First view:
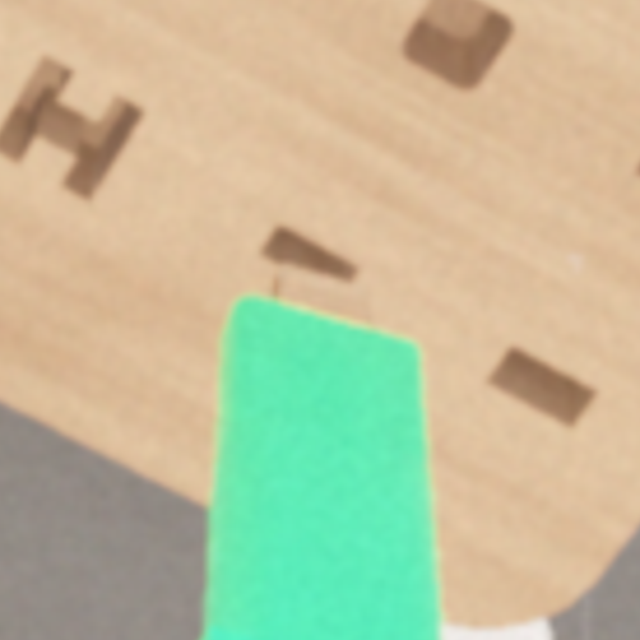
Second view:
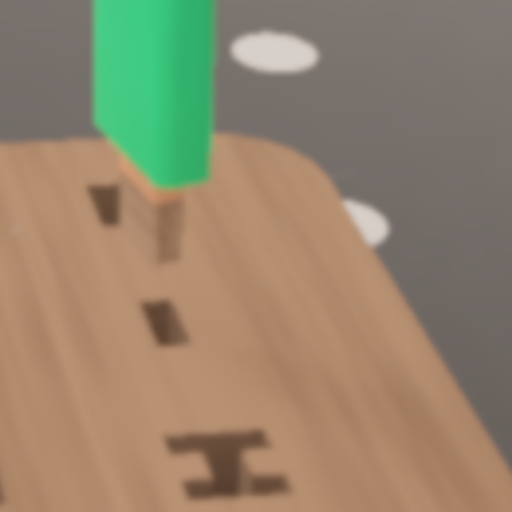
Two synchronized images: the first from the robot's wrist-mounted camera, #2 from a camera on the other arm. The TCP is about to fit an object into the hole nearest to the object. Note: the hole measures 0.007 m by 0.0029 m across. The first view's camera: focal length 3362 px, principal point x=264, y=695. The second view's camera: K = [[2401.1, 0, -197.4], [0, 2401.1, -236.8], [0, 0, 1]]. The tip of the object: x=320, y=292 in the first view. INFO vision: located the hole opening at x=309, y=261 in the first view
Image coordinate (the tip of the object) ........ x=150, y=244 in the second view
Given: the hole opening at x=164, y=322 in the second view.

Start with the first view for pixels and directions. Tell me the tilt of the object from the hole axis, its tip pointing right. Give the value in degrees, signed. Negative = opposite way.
-1
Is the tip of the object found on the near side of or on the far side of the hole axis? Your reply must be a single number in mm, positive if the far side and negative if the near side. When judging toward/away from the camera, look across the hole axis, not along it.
-2
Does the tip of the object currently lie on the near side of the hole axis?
Yes
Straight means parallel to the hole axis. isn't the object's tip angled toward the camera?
no
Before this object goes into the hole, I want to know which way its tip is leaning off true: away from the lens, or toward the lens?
Away from the lens
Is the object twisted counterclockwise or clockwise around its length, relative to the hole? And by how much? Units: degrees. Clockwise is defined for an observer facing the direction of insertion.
13° counterclockwise
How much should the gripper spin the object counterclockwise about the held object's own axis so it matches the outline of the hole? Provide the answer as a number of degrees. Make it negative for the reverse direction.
-13
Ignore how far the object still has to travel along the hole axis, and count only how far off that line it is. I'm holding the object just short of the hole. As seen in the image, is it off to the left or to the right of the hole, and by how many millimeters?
To the right, 1 mm
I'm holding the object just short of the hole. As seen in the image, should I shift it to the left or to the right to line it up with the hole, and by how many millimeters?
To the left, 1 mm
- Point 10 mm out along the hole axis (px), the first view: x=308, y=325
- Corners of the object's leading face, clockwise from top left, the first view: x=280, y=261, x=372, y=288, x=360, y=322, x=268, y=295
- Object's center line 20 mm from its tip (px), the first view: x=322, y=422
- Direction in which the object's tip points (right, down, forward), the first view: [0.01, -0.52, 0.85]
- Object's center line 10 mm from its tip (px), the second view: x=151, y=139
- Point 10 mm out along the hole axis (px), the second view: x=171, y=219
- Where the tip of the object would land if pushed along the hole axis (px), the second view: x=145, y=324
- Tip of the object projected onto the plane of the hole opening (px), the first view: x=321, y=242
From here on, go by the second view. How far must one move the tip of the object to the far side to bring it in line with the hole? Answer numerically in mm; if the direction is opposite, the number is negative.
1
